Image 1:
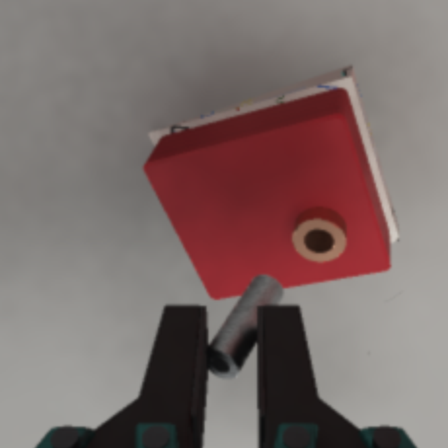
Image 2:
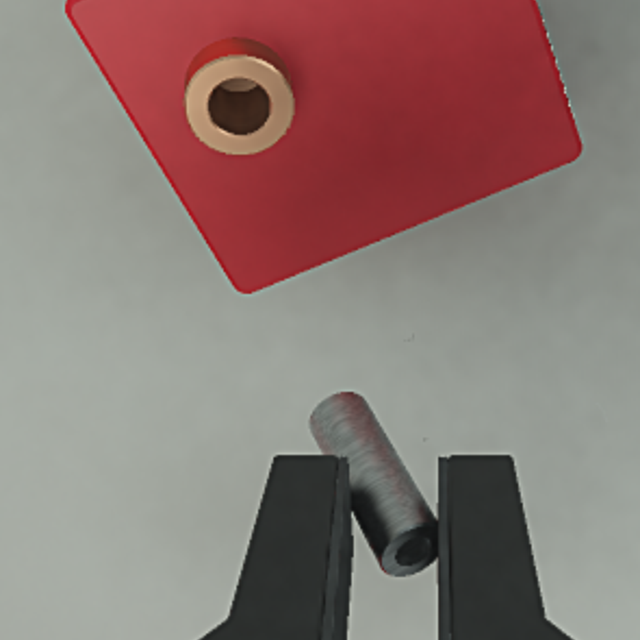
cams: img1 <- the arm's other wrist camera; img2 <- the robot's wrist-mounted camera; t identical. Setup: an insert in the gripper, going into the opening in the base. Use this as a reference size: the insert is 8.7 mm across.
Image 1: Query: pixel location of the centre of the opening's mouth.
[318, 241]

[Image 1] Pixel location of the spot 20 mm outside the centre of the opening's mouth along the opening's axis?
[313, 281]

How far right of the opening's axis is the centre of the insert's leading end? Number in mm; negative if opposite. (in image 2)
+10.1

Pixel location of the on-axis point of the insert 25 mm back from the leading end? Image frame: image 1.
[222, 361]

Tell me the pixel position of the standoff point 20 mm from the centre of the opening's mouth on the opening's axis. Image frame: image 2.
[242, 167]

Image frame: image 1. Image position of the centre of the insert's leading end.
[267, 288]

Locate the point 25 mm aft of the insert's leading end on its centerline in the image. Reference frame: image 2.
[410, 545]

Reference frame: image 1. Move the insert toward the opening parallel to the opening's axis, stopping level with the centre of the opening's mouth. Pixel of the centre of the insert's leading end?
[290, 179]

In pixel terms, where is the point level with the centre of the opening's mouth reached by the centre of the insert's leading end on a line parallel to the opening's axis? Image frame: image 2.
[312, 225]

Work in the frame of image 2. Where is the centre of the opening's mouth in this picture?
[239, 108]

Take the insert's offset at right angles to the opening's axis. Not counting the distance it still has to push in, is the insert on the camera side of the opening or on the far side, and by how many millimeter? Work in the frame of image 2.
On the far side, 23.2 mm.

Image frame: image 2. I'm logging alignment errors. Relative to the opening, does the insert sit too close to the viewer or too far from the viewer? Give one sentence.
It sits too far from the viewer.

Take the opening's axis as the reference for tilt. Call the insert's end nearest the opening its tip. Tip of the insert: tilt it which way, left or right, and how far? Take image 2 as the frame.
15° to the right

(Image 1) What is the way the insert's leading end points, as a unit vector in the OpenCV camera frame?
[0.40, -0.53, 0.74]

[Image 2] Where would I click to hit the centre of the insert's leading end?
[339, 417]

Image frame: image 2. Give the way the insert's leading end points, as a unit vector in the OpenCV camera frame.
[-0.40, -0.53, 0.74]

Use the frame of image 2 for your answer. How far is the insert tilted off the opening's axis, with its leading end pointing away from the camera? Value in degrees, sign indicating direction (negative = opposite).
0
